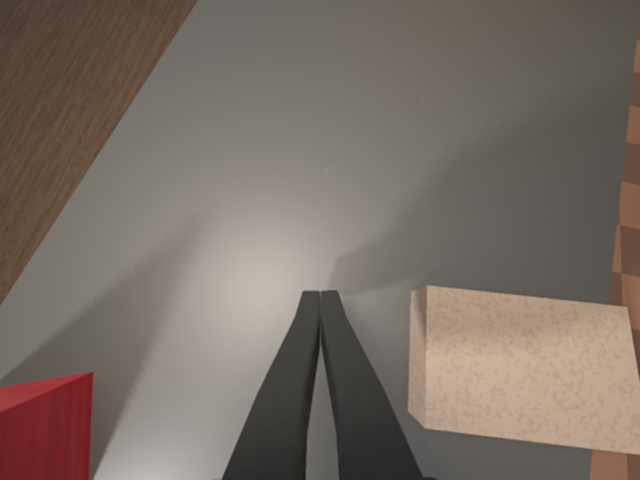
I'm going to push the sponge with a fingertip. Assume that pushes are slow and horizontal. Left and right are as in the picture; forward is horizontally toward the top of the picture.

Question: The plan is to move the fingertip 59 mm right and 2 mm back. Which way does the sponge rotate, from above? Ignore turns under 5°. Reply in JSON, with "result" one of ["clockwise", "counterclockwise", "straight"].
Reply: {"result": "clockwise"}
